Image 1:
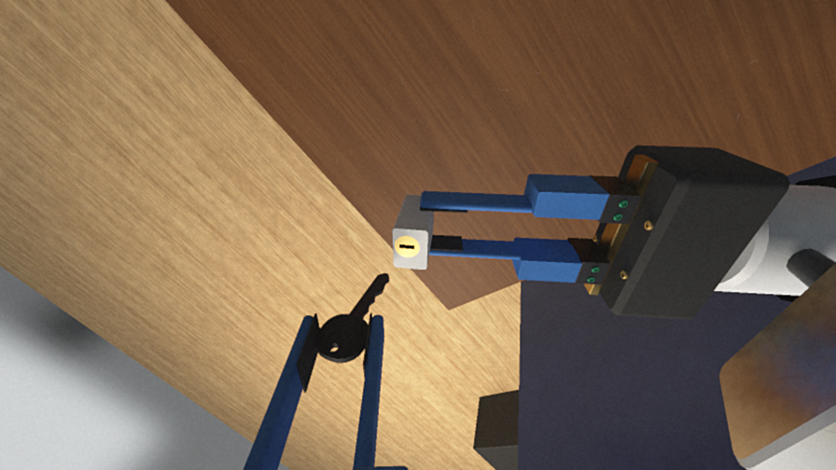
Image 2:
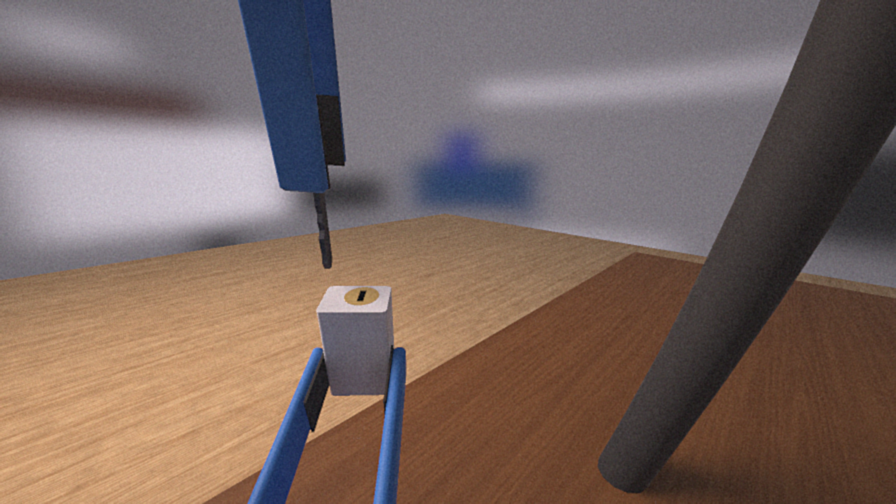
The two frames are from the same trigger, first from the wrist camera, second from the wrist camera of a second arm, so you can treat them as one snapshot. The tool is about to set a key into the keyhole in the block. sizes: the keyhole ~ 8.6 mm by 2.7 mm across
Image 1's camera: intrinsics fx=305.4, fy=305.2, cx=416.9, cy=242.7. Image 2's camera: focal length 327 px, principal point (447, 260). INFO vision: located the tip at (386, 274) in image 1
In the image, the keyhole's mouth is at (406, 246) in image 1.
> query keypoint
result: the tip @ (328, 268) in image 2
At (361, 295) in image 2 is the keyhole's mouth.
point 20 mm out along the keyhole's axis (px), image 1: (400, 268)
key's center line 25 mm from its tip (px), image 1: (364, 306)
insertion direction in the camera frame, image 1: [0.13, -0.55, 0.83]
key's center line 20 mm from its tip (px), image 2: (322, 221)
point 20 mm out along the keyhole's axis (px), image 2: (357, 251)
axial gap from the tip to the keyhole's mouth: 7.1 mm
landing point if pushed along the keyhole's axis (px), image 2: (330, 282)
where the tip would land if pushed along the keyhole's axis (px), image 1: (389, 267)

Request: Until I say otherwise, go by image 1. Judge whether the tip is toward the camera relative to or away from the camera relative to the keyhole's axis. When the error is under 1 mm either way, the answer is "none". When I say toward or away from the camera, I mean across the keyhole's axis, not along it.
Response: away

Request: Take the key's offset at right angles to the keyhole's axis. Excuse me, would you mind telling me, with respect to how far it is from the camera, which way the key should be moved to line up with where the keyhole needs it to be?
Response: Nearer the camera

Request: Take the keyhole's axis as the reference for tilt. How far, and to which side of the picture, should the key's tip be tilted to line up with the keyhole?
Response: 13° to the left

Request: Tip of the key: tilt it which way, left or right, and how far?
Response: 13° to the left

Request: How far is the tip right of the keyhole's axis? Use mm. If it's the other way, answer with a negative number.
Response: -6.2

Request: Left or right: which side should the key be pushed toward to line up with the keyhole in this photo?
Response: right

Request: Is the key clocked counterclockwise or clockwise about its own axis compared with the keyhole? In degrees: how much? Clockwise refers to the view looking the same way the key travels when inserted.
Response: 0°

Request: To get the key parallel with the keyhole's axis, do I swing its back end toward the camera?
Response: yes

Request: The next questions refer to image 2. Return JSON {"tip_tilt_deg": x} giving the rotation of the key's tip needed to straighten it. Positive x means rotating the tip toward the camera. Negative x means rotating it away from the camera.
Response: {"tip_tilt_deg": -15}
